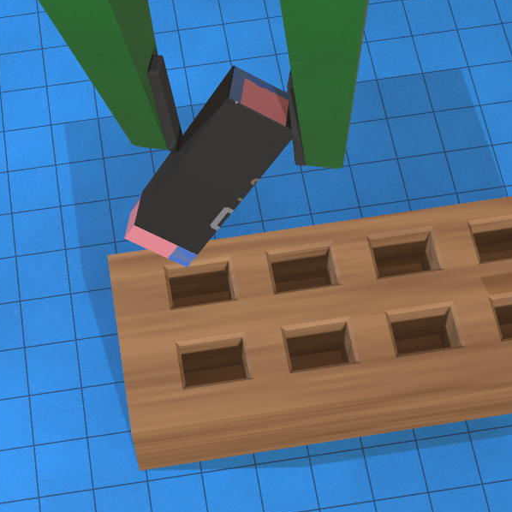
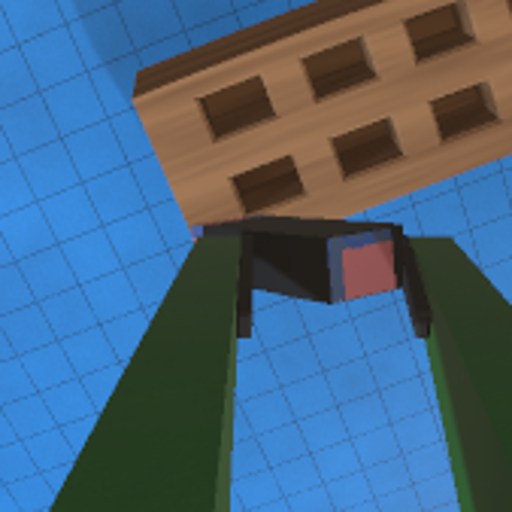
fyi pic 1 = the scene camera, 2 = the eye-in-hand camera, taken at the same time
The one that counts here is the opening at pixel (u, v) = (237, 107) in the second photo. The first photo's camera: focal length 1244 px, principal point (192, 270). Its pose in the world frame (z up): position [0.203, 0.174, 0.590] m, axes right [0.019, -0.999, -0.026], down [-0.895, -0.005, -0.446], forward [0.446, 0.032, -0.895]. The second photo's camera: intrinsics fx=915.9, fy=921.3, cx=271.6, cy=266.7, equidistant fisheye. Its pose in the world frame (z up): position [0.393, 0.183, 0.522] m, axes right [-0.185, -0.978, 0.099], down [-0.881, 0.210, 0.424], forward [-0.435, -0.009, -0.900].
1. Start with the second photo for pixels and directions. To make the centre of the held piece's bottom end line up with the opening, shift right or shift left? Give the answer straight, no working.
Right
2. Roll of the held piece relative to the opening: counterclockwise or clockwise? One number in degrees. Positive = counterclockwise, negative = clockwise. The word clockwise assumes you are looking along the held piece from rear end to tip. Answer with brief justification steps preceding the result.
Across its tip, its midline runs from (225, 219) to (230, 271)
Matched to the opening, that would run from (217, 222) to (238, 268)
So it's rolled about 20° clockwise
Answer: -20
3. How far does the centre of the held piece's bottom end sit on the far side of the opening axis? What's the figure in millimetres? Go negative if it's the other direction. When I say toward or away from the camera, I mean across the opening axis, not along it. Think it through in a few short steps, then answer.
The second photo: tip at (228, 245), opening at (237, 107)
The first photo: tip at (159, 236), opening at (201, 282)
Let g be the gap along the axis, d the offset away from the second photo's camera, and s the offset to the right in the second photo
s ≈ -7.1 mm
In the second photo it looks 24.5 mm out along the axis: 0.27 g + 0.96 d + 0.06 s = 24.5
In the first photo it looks 9.8 mm out along the axis: 0.44 g - 0.9 d - 0.08 s = 9.8
Solving: g = 47.0 mm, d = 12.7 mm
Answer: 12.7
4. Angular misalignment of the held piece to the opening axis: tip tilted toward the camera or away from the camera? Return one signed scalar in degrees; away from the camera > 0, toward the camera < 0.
14
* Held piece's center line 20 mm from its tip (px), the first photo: (204, 177)
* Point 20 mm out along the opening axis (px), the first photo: (199, 244)
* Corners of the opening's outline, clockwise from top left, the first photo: (167, 268), (228, 259), (235, 297), (173, 306)
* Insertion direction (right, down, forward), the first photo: [0.03, 0.45, 0.89]
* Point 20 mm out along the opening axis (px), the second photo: (243, 132)
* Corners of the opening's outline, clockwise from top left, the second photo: (198, 99), (260, 75), (276, 116), (215, 139)
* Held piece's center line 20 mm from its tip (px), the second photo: (284, 252)
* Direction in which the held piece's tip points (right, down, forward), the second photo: [-0.52, -0.08, 0.85]
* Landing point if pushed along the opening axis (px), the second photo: (216, 164)
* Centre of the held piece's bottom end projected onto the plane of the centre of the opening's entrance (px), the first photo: (168, 329)
